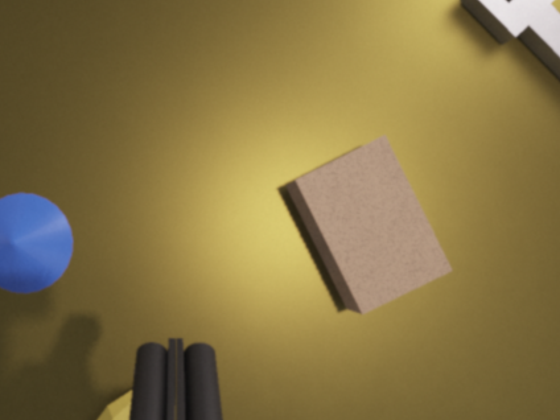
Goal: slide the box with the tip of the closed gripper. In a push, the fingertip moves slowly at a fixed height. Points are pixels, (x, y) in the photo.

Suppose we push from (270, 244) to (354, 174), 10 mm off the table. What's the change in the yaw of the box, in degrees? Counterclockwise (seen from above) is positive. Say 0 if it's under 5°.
-43
